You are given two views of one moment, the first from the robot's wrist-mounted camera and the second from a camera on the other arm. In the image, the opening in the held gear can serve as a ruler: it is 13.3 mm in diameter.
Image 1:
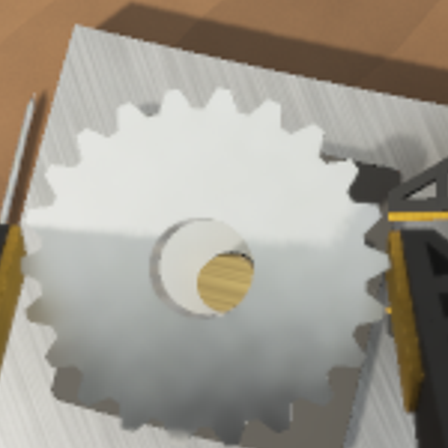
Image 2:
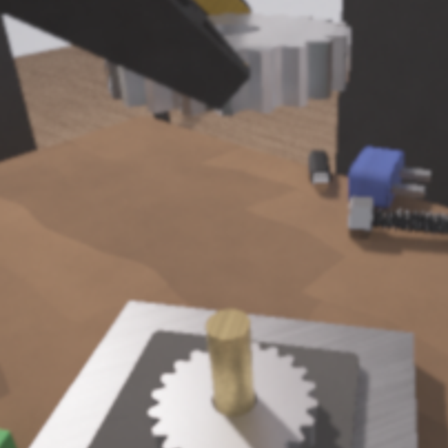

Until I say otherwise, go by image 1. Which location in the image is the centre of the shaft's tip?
(226, 284)

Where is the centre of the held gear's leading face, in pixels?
(208, 267)

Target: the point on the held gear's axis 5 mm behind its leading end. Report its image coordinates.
(204, 267)

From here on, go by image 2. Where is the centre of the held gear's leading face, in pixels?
(229, 81)

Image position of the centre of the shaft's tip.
(228, 323)

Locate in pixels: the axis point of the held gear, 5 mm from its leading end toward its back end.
(228, 56)

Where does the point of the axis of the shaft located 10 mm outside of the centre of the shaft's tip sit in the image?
(225, 293)

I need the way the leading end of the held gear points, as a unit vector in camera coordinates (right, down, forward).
[0.02, 0.88, 0.48]

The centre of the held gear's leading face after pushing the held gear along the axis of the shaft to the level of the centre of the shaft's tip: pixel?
(244, 323)

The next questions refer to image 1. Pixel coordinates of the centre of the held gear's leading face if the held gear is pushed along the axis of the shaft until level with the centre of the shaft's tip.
(226, 262)

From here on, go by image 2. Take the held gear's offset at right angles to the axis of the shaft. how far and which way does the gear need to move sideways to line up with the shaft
4.4 mm left

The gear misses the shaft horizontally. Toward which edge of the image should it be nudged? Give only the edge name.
left

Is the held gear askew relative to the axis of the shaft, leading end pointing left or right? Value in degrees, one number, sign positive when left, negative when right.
0

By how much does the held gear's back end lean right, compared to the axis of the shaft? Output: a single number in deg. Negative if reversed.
0

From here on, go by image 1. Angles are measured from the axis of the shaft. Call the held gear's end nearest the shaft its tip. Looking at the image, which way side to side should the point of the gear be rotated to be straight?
Left

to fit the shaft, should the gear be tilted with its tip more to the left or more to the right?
left
